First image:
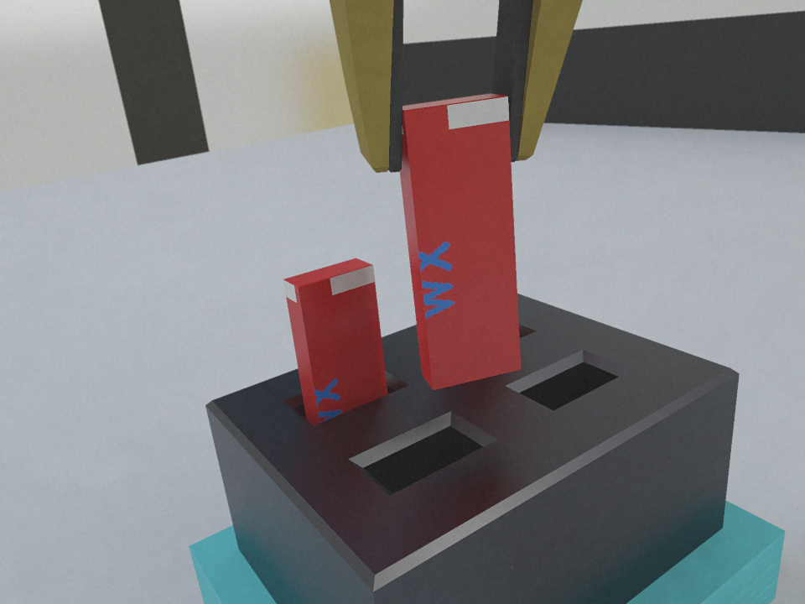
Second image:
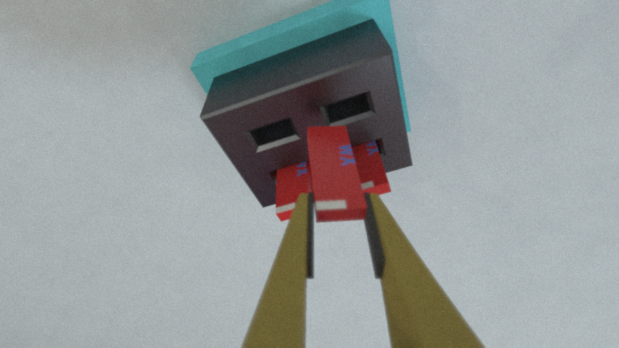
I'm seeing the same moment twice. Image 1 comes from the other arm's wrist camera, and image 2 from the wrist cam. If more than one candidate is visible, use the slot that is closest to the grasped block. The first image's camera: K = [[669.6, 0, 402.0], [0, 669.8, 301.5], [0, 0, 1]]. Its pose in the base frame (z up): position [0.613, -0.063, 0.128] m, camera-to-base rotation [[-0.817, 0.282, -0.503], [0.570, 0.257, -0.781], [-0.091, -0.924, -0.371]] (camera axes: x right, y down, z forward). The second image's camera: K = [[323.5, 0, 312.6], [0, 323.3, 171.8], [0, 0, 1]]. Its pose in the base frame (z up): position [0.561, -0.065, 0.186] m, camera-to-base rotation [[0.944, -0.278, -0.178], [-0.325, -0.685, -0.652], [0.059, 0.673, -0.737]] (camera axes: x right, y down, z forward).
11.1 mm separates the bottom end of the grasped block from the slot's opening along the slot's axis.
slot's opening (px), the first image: x=423, y=449
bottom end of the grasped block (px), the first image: x=471, y=372
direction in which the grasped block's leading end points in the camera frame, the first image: [0.11, 0.92, 0.37]
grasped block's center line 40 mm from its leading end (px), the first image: x=453, y=147
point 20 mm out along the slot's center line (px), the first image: x=413, y=347
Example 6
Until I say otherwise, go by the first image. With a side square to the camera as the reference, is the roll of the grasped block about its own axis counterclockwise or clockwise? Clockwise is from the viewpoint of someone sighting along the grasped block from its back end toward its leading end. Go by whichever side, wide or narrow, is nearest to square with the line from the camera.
counterclockwise
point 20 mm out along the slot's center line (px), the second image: x=355, y=136
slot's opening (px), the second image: x=348, y=110
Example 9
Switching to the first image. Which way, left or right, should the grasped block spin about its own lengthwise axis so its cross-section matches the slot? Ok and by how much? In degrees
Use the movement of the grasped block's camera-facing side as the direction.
right, 19 deg
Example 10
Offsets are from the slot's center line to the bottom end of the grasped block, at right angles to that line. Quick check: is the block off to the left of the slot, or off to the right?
It's off to the right.
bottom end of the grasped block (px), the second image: x=326, y=132
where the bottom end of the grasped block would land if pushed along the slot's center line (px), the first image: x=474, y=425
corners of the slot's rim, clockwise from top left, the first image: x=361, y=459, x=449, y=417, x=483, y=439, x=392, y=485
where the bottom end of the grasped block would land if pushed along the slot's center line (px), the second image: x=324, y=118
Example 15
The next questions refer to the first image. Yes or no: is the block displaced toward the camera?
No
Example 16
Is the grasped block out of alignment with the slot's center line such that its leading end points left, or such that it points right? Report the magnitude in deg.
right, 1 deg
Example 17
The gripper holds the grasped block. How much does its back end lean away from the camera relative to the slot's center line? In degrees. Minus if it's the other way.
0
